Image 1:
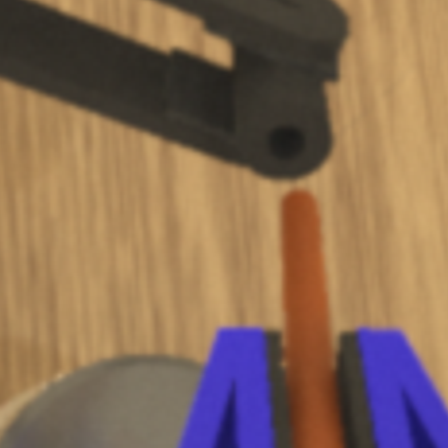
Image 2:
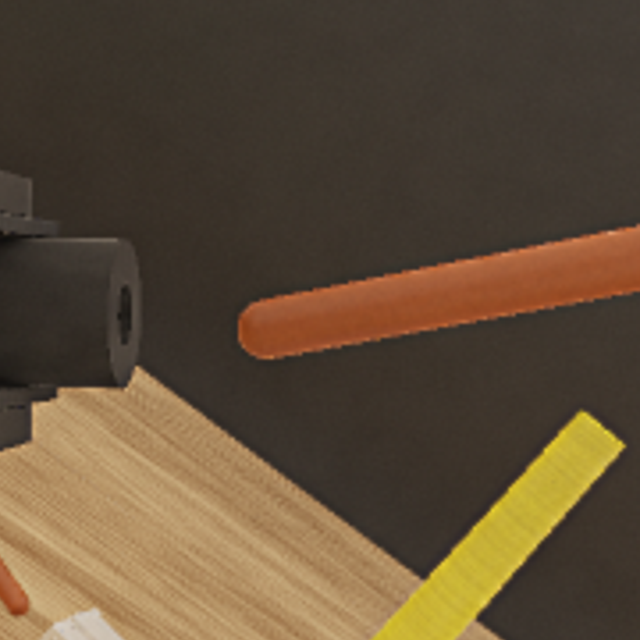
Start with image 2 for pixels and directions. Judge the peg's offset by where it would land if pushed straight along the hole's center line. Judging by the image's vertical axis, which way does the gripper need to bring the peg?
Up

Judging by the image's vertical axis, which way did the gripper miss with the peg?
Down

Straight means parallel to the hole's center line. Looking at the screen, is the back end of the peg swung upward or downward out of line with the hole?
upward

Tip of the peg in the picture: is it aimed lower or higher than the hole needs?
lower

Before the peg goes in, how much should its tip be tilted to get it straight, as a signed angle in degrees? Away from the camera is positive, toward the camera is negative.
-9°

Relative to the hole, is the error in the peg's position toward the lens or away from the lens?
Away from the lens

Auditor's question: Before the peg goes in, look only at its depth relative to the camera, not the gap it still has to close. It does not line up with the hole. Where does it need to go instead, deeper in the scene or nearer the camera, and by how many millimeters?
Nearer the camera, 2.0 mm

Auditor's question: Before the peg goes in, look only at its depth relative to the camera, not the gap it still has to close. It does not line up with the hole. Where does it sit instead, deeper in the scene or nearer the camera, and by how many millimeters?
Deeper in the scene, 2.0 mm
